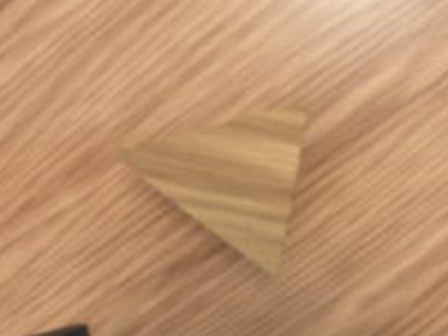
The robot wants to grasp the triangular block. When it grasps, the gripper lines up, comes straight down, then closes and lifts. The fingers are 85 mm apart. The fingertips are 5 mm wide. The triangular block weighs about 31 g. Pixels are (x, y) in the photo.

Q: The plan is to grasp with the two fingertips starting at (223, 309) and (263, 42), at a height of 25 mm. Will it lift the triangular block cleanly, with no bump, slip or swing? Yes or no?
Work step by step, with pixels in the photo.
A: Way in: clear.
The fingers overlap it by 11 mm from their tips.
Width at the pads: 39 mm
Once gripped, the pads press on it about 25° from head-on.
Weight: about 31 g
Center of mass: (238, 171), 2 mm horizontally from the middle of where it's gripped
The pads can hold that.
Answer: Yes
